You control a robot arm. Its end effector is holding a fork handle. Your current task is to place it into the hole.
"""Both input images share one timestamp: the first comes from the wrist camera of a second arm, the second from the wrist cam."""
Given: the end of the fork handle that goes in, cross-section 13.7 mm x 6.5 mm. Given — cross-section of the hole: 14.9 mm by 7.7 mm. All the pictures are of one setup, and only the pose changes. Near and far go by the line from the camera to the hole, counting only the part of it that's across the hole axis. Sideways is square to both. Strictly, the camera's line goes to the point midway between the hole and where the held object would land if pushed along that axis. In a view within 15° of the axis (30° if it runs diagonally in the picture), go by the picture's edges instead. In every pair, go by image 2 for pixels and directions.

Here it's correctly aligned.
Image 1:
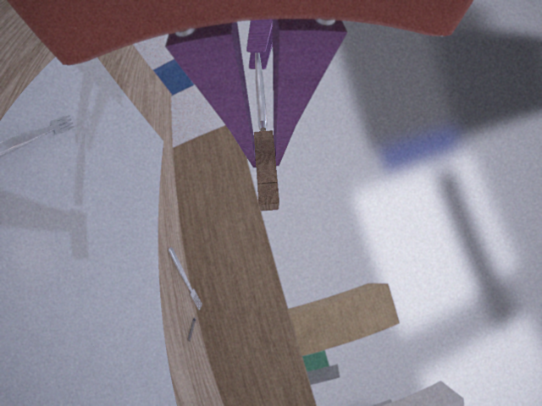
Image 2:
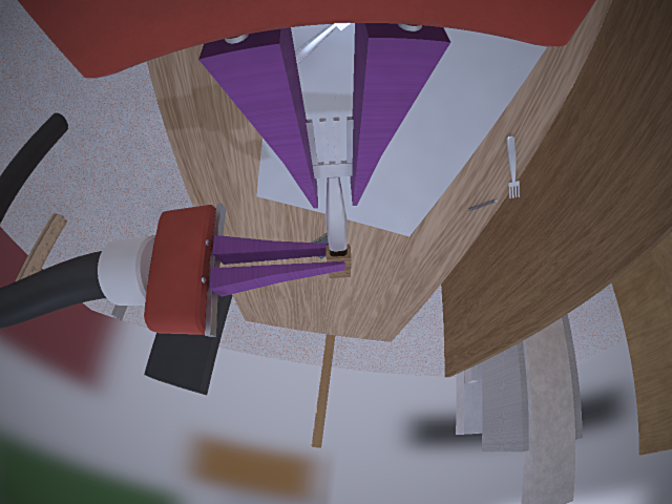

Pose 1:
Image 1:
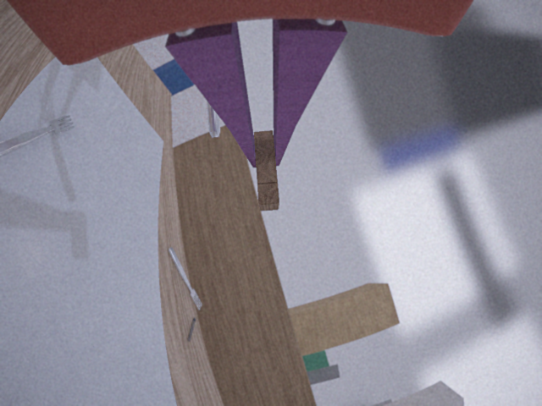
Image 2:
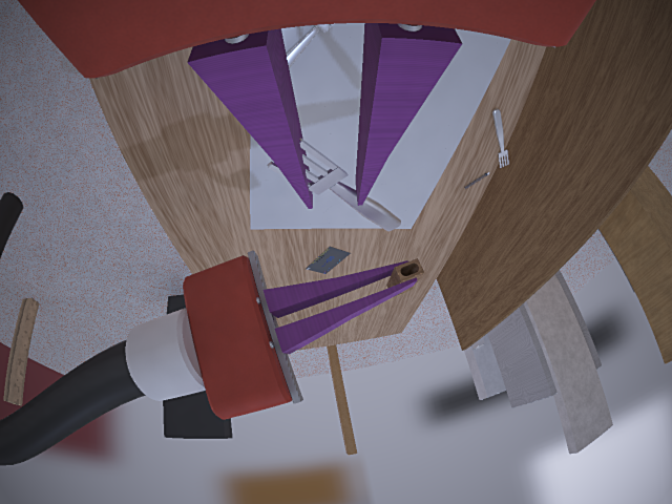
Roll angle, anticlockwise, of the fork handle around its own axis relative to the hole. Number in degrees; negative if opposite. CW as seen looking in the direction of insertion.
-1
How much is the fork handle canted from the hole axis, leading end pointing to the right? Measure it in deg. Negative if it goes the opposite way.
+20
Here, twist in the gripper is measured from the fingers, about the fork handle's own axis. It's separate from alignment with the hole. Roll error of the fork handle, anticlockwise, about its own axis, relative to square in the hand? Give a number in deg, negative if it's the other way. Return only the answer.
+18
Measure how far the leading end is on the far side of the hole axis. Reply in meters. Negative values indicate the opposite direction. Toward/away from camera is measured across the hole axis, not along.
+0.0255

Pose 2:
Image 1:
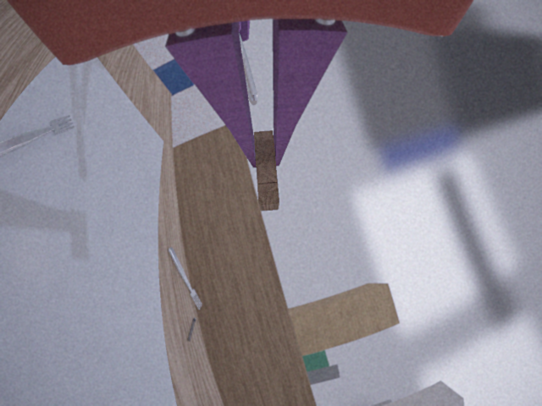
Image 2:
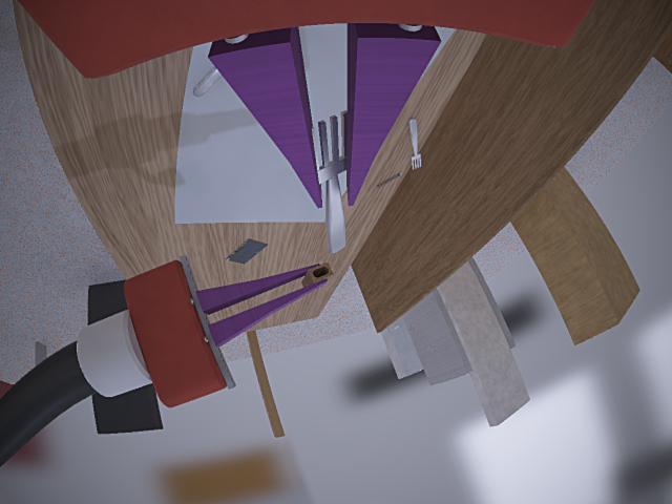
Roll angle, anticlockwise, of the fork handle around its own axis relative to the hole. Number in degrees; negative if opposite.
+6
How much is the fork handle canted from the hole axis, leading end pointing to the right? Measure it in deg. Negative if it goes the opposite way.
+15
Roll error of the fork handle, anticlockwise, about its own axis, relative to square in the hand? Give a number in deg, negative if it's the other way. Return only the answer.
+29
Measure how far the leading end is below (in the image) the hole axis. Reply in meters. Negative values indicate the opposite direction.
-0.0084

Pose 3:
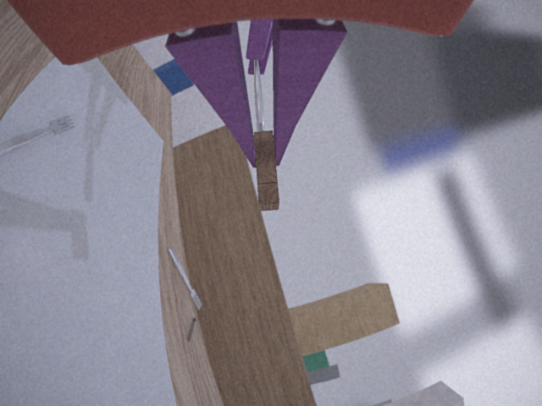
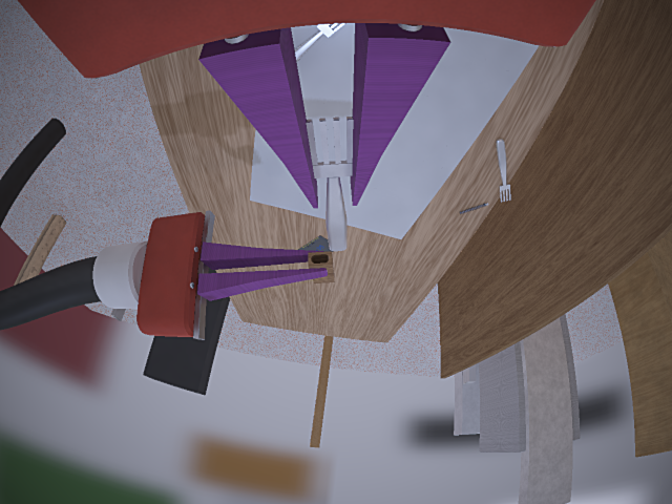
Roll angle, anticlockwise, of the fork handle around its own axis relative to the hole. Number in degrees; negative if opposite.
0
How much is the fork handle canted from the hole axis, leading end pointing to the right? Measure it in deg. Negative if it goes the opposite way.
0
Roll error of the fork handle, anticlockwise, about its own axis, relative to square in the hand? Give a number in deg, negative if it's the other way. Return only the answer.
0
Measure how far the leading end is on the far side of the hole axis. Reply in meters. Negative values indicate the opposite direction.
+0.0004

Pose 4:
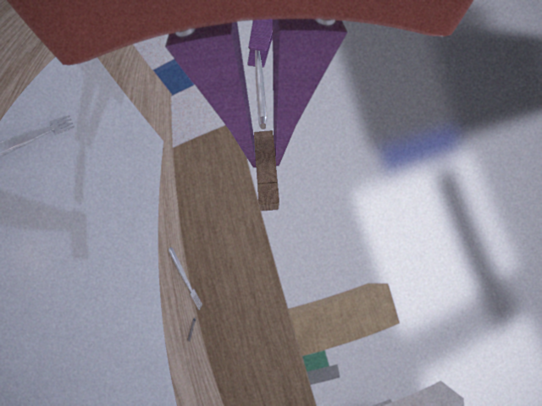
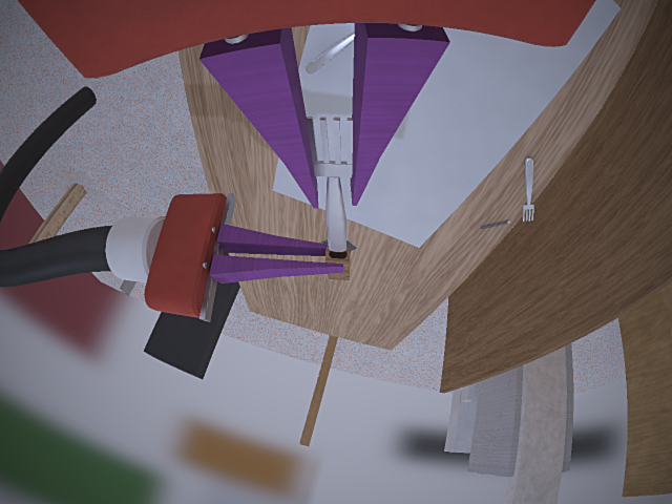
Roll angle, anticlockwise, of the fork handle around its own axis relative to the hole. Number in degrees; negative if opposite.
0
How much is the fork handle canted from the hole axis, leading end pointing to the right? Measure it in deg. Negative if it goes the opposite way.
0
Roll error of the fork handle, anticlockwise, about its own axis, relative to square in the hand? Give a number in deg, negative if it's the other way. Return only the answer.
-7
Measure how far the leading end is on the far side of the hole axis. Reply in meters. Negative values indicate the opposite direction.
-0.0001
